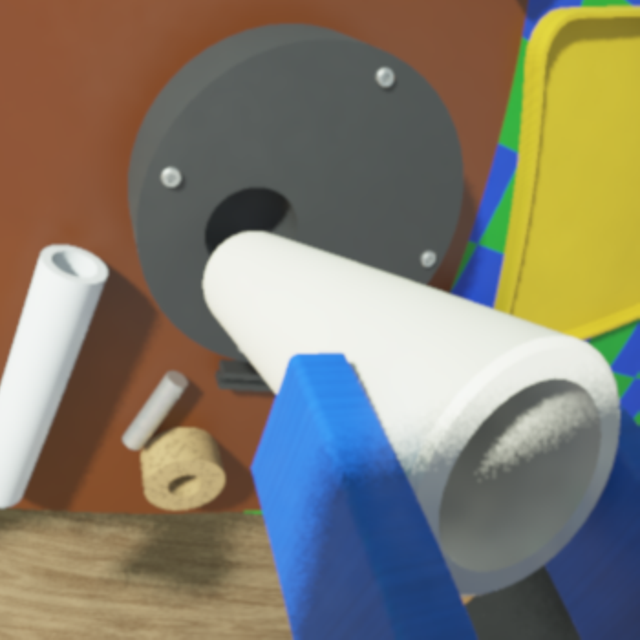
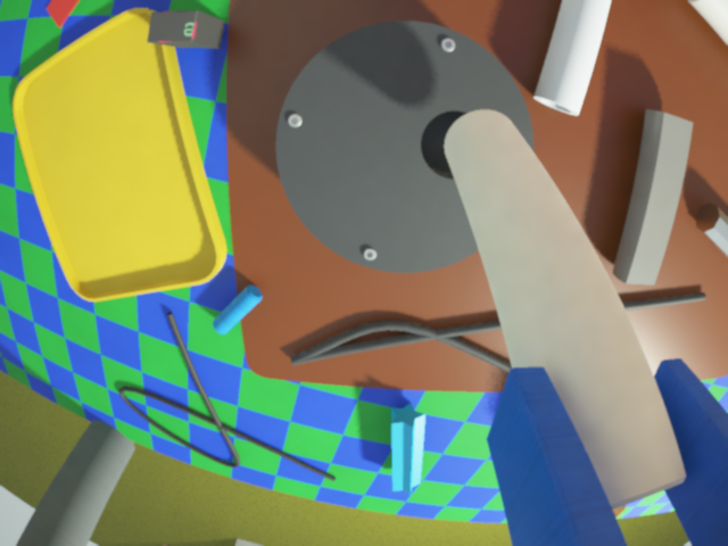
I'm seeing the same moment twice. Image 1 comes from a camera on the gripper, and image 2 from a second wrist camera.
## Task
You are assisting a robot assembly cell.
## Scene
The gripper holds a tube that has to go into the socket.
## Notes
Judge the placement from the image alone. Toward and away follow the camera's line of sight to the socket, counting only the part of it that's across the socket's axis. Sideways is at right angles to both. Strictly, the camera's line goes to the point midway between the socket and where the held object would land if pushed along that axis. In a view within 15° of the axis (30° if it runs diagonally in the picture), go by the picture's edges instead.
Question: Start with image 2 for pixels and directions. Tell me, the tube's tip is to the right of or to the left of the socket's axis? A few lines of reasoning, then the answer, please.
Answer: Tip at (481, 144), socket at (455, 145)
Gap along the axis ≈ 25.1 mm
Pushed straight in, it lands at (467, 137)
Its miss has a component of 11.6 px to the right
Scale that way ≈ 2.13 px/mm
Offset = 11.6 / 2.13 = 5.4 mm
So: right

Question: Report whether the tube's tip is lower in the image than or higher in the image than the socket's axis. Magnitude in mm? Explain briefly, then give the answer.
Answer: Tip at (481, 144), socket at (455, 145)
Gap along the axis ≈ 25.1 mm
Pushed straight in, it lands at (467, 137)
Its miss has a component of 8.6 px toward the top of the picture
Scale that way ≈ 2.14 px/mm
Offset = 8.6 / 2.14 = 4.0 mm
So: higher, 4.0 mm

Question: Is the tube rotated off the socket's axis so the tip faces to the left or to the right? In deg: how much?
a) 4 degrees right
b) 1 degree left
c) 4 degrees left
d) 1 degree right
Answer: c

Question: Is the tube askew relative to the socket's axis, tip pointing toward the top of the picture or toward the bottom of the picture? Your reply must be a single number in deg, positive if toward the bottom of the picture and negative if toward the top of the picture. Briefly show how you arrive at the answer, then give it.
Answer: Tip at (481, 144)
50 mm back along its center line: (523, 227)
If it were straight, that would be at (526, 166)
The difference has a component of 64.3 px toward the bottom of the picture
At about 3.42 px/mm, that's 64.3 / 3.42 = 18.8 mm
Its rear end leans asin(18.8 / 50) = 22° that way, so its tip points toward the top of the picture
So: -22
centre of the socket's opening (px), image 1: (251, 232)
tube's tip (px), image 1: (253, 282)
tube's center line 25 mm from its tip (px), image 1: (276, 298)
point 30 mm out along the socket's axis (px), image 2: (470, 154)
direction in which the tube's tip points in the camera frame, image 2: [-0.02, -0.74, 0.67]
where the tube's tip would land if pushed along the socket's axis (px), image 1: (234, 243)

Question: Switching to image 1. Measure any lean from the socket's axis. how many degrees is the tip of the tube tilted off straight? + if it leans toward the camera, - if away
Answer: -21°

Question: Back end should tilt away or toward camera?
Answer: away
